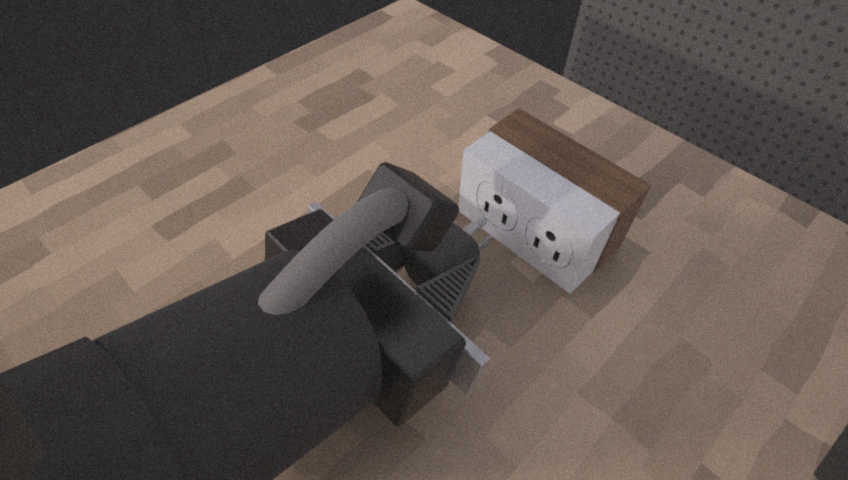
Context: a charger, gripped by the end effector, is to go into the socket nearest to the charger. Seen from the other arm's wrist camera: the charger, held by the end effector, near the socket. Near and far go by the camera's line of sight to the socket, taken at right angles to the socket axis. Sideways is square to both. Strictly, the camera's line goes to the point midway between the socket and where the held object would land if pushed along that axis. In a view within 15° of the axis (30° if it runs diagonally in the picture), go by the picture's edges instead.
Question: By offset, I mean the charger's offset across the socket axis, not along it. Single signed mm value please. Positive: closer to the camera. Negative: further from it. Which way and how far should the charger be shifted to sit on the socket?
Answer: 3.6

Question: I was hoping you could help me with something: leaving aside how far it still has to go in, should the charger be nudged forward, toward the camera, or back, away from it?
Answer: forward

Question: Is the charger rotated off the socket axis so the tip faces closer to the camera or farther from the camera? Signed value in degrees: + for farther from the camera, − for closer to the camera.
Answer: 0

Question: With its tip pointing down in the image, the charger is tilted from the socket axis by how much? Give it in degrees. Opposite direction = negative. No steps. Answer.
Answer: 0

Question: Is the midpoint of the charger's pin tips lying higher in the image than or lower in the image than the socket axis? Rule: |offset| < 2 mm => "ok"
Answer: lower

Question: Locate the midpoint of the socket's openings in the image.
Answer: [496, 206]

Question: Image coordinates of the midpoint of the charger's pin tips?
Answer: [483, 226]

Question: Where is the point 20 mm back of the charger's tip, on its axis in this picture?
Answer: [457, 246]

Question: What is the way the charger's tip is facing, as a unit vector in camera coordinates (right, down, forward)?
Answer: [0.71, -0.55, 0.44]

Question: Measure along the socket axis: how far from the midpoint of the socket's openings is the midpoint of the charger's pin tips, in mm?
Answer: 12.1 mm

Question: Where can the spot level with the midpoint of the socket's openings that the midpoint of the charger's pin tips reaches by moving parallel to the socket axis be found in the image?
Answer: [497, 214]
